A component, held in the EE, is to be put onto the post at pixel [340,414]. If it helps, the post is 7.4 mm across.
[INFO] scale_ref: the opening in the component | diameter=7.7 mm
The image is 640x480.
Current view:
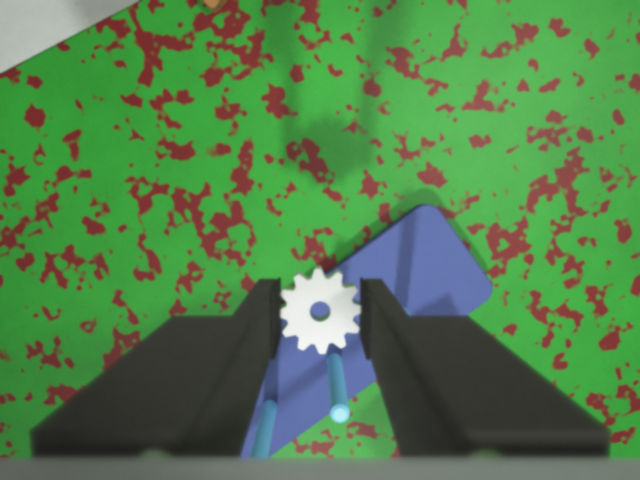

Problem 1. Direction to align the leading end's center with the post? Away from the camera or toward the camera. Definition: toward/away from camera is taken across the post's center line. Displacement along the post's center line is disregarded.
Away
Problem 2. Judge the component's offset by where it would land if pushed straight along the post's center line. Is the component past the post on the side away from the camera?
No
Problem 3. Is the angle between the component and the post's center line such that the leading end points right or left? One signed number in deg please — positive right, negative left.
0
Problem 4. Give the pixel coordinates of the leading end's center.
(320,306)
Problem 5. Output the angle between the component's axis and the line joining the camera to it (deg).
13°
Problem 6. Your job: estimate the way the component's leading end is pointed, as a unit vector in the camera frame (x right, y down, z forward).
[0.00, -0.10, 0.99]
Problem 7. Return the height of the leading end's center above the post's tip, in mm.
0.3 mm
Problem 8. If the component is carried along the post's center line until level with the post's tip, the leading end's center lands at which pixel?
(320,306)
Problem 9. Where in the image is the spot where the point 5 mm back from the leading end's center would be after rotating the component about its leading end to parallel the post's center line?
(320,309)
